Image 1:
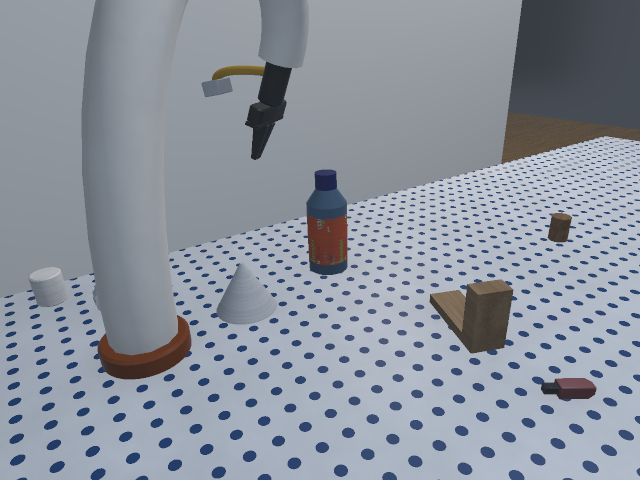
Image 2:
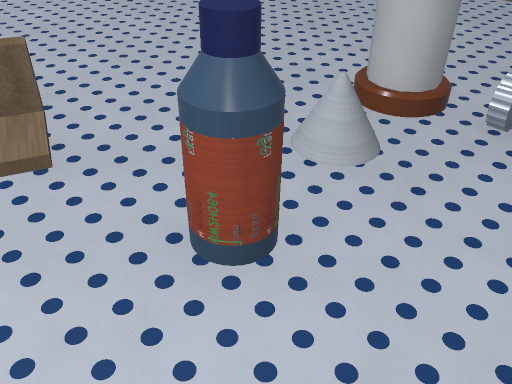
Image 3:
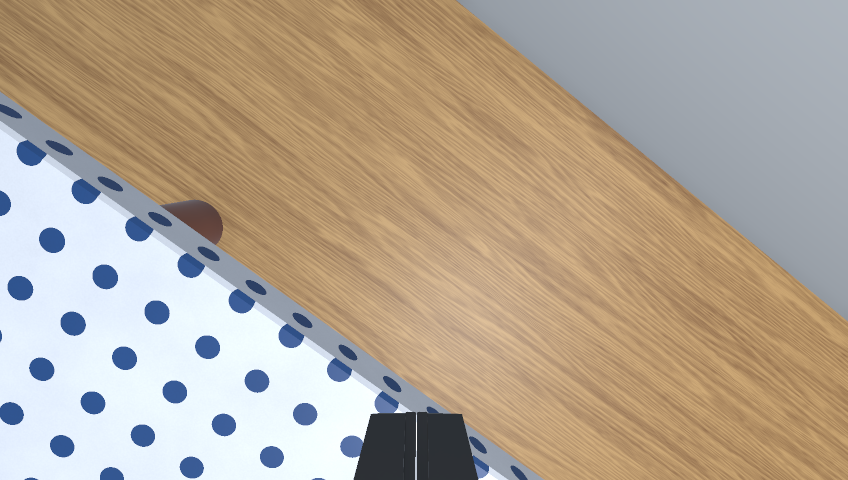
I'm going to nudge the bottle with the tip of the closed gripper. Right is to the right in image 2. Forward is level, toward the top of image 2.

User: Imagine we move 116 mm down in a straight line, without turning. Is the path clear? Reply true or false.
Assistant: false
